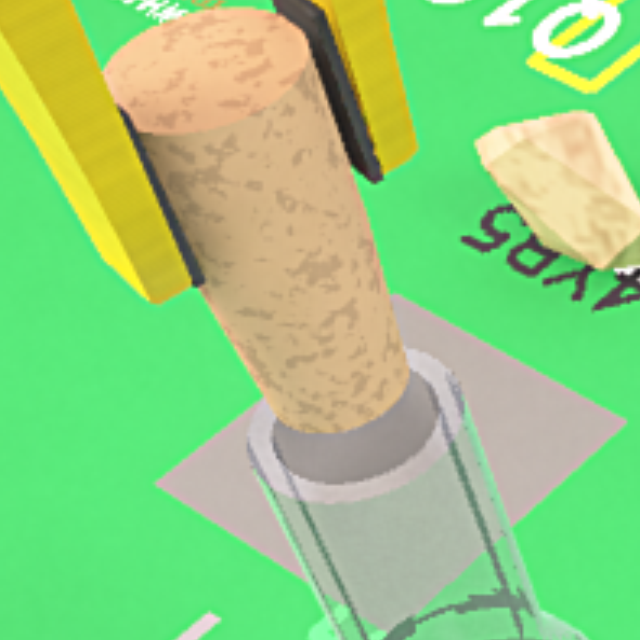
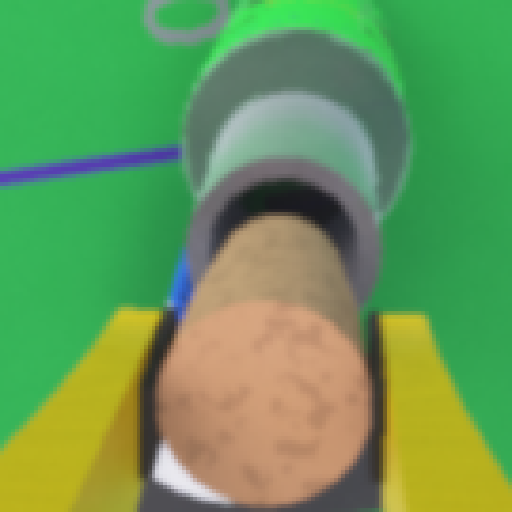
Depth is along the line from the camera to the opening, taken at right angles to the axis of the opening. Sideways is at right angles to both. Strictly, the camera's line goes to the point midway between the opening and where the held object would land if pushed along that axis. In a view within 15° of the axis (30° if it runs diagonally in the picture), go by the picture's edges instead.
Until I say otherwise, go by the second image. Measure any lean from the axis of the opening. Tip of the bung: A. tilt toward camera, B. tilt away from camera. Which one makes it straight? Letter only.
A

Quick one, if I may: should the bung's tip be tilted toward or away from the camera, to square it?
Toward

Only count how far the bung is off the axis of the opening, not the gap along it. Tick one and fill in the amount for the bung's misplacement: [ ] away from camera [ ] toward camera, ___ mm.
Away from camera, 1 mm

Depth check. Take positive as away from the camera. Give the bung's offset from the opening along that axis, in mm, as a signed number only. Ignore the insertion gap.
+1
